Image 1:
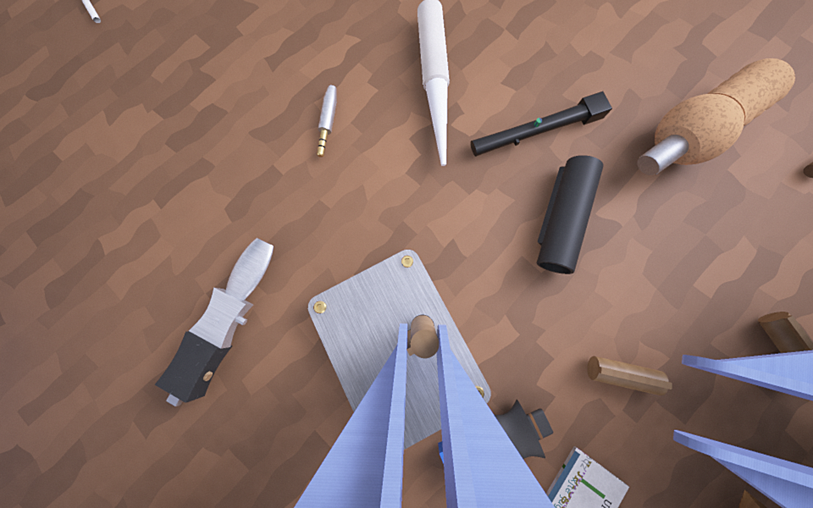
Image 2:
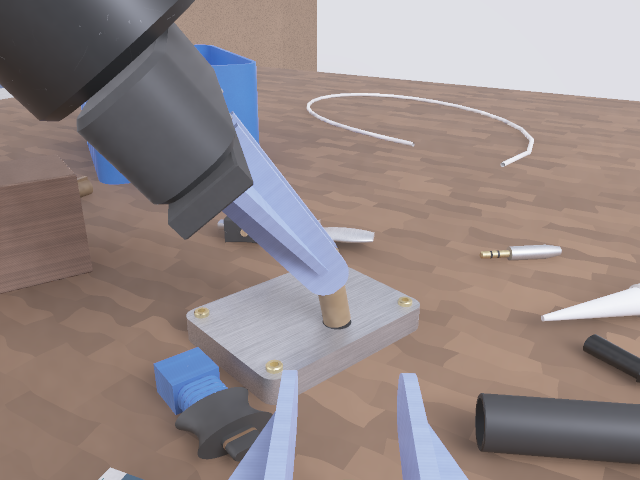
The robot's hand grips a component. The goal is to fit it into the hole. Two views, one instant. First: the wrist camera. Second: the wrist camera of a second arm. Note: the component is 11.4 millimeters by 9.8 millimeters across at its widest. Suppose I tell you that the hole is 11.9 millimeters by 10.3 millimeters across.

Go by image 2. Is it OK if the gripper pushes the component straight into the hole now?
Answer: No. Tilt the component's tail end 10° to the right and 4° further from the camera, pivoting on its leading end. Then push it straight in.
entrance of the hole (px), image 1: (422, 326)
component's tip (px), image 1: (422, 326)
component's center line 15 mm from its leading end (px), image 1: (423, 335)
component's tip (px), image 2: (337, 319)
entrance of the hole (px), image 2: (336, 321)
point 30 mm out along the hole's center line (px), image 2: (338, 244)
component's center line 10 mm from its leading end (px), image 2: (332, 295)
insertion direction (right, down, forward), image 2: [0.00, 0.91, 0.41]
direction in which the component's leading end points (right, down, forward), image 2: [0.17, 0.87, 0.47]
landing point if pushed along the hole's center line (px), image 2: (337, 321)
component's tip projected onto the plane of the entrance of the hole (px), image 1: (422, 326)
